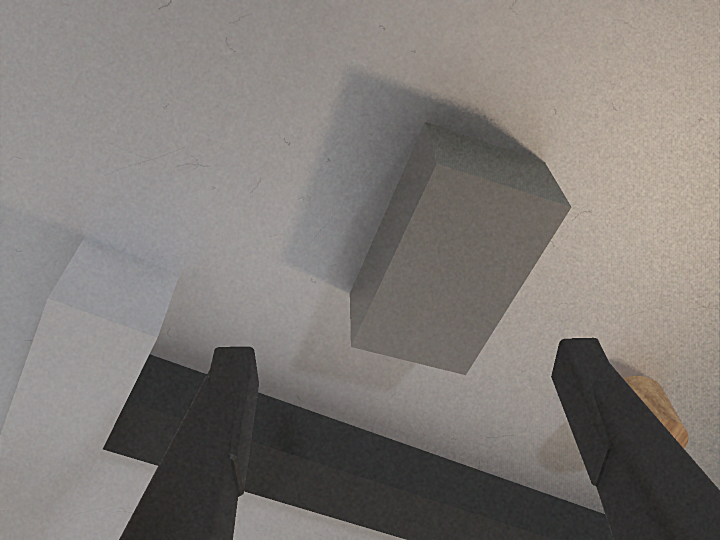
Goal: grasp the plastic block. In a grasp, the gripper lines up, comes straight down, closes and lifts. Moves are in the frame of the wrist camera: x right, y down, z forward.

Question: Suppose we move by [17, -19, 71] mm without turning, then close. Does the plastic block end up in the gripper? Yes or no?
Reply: Yes

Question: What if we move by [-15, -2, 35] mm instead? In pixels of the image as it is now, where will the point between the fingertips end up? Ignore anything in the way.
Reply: [332, 334]

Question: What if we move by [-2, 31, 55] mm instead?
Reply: [382, 448]

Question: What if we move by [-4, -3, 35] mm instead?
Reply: [377, 328]
